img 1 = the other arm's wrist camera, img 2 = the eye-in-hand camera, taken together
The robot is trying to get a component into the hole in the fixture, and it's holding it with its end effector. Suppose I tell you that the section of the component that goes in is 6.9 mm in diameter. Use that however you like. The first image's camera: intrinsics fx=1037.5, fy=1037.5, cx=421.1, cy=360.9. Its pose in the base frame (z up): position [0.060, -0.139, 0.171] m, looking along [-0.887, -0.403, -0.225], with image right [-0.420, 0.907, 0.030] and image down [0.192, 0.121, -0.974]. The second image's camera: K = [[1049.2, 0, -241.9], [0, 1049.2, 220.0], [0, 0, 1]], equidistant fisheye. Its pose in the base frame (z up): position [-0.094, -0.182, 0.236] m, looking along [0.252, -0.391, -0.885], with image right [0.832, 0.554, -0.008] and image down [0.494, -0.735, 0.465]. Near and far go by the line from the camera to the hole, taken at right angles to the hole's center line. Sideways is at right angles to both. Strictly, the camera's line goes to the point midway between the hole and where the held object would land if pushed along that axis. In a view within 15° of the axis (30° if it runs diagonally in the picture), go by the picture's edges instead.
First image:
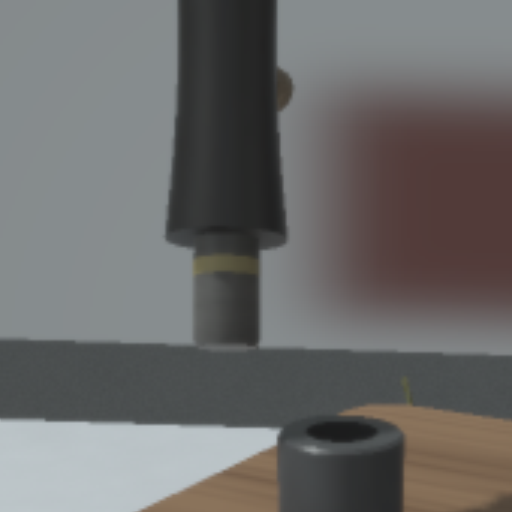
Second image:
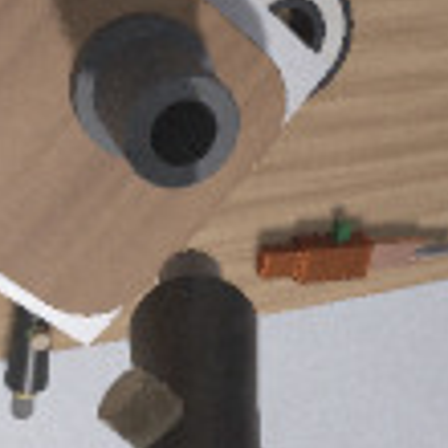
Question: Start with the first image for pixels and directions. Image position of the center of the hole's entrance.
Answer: [341, 431]
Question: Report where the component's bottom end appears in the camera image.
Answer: [226, 347]
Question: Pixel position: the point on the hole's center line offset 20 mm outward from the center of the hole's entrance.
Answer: [344, 246]
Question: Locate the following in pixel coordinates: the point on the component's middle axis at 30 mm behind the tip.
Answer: [227, 68]
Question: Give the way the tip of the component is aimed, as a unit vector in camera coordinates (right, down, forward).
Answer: [0.01, 1.00, -0.09]
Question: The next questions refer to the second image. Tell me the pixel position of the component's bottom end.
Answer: [190, 275]
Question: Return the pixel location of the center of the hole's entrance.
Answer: [184, 133]
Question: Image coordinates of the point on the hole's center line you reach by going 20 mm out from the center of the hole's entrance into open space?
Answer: [258, 220]
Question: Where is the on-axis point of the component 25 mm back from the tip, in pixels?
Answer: [197, 418]
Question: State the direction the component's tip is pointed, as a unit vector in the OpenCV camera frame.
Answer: [0.32, -0.43, 0.84]
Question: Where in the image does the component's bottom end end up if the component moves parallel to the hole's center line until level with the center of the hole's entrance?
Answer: [162, 233]
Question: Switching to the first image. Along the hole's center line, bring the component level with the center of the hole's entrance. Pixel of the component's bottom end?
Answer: [227, 432]
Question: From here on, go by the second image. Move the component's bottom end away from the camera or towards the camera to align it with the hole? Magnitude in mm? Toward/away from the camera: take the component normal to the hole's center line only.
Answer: towards, 9 mm
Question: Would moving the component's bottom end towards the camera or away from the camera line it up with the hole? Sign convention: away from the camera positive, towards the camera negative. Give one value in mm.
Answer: -9
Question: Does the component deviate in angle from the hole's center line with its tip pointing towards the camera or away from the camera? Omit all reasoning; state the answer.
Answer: away
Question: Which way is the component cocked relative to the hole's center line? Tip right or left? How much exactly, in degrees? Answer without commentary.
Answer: right, 13°
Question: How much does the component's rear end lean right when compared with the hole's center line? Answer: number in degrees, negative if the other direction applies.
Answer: -13
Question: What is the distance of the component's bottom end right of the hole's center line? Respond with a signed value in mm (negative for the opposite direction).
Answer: -9
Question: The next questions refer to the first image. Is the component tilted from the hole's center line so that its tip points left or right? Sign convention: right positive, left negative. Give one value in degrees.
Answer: 0
